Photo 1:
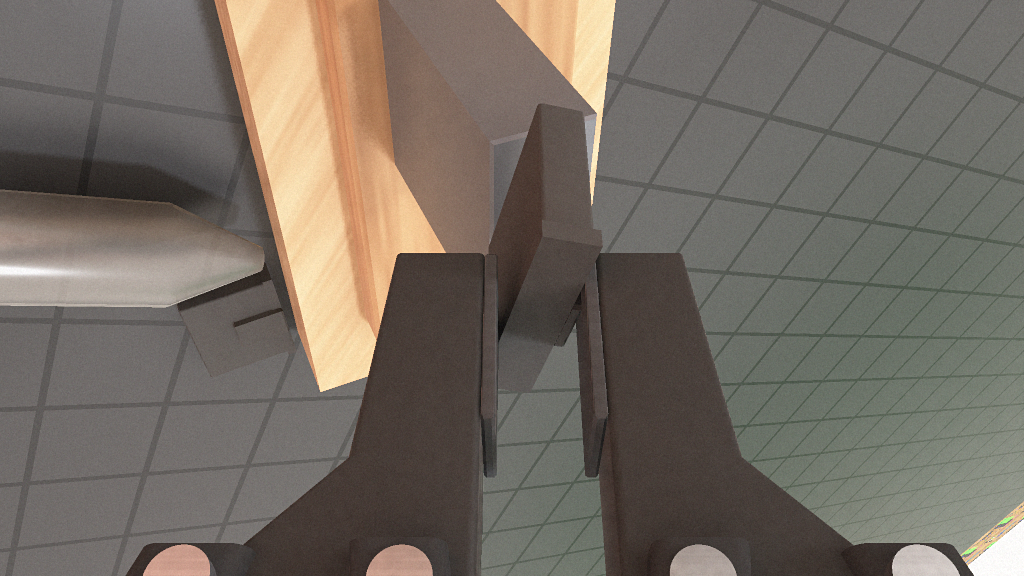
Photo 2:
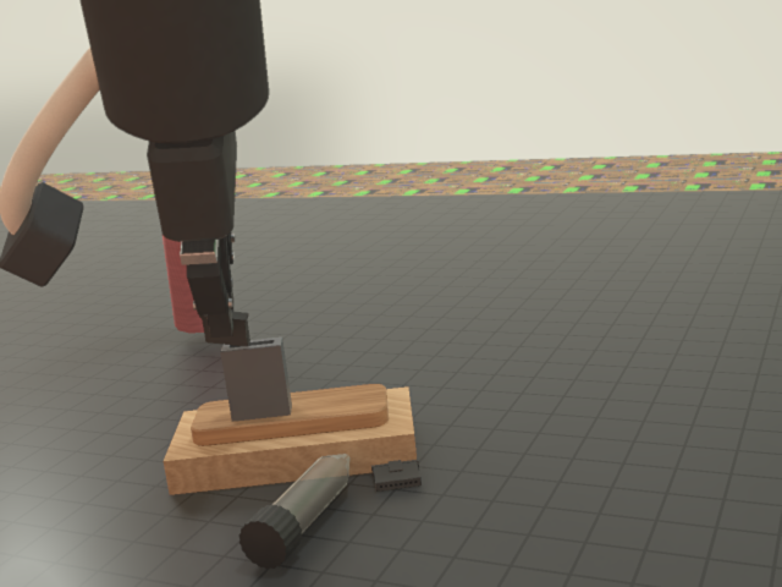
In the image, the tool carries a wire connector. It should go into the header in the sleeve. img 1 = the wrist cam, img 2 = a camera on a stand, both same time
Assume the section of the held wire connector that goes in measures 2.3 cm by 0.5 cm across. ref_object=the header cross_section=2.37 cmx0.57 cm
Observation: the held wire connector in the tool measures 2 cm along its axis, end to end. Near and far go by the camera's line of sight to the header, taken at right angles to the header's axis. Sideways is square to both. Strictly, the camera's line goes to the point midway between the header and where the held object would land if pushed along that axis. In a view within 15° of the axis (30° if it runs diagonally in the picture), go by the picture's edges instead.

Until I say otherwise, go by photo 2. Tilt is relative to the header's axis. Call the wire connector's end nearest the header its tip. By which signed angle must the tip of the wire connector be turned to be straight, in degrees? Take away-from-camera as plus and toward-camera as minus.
-25°

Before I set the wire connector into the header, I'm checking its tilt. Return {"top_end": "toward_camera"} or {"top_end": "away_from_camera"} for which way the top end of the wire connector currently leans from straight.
{"top_end": "toward_camera"}

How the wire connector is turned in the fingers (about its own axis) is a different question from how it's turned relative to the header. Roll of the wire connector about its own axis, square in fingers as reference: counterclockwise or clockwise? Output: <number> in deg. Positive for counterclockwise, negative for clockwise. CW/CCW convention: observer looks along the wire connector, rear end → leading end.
-14

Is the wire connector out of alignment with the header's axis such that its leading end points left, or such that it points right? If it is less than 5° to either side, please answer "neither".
neither

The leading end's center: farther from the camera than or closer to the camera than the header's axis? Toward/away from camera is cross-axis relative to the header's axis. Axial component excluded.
Closer

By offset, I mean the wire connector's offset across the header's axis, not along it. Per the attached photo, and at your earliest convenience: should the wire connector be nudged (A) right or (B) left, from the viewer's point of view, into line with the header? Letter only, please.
A

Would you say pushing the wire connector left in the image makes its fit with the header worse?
Yes

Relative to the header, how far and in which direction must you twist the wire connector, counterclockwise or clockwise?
Twist it 12° counterclockwise.
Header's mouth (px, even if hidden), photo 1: (539, 232)
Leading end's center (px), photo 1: (532, 184)
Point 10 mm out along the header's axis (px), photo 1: (576, 284)
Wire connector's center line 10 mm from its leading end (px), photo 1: (533, 251)
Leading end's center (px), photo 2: (228, 341)
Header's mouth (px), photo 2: (251, 343)
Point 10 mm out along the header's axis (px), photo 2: (248, 326)
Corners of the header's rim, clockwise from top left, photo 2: (229, 344), (274, 339), (273, 343), (228, 348)
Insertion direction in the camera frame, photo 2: [0.11, 0.95, 0.28]
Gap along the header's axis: 4 mm
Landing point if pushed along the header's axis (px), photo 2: (229, 348)
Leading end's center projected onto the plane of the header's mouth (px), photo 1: (518, 166)

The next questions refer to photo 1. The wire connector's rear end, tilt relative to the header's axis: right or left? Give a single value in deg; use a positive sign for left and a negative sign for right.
24

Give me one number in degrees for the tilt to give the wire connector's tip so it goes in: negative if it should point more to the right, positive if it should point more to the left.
+24°
